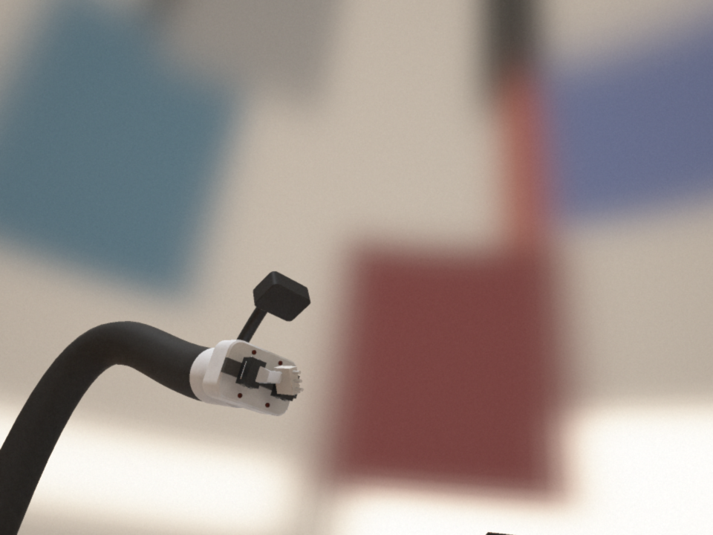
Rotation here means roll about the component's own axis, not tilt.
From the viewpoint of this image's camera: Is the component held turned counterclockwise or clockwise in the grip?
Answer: Counterclockwise

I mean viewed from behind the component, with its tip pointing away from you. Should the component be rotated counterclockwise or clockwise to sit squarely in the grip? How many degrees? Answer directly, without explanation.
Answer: 31° counterclockwise

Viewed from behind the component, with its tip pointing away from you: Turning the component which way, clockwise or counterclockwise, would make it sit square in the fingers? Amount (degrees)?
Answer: 31° counterclockwise
